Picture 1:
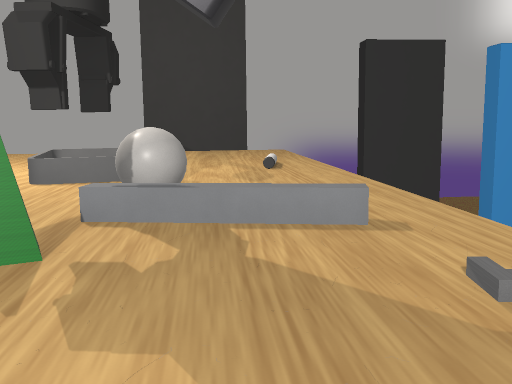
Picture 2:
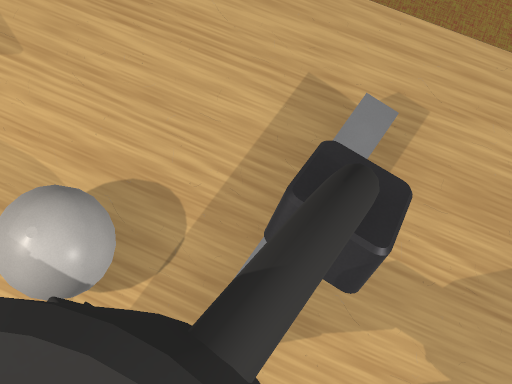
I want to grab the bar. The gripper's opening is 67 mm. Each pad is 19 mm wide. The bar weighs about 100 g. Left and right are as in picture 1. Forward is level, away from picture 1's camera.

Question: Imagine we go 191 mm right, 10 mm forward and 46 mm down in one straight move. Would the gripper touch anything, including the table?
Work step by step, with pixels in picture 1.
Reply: Path of the gripper's tip: (75, 110) to (354, 173)
Height above the table: 76 mm to 30 mm
Nothing is in the way.
Answer: No
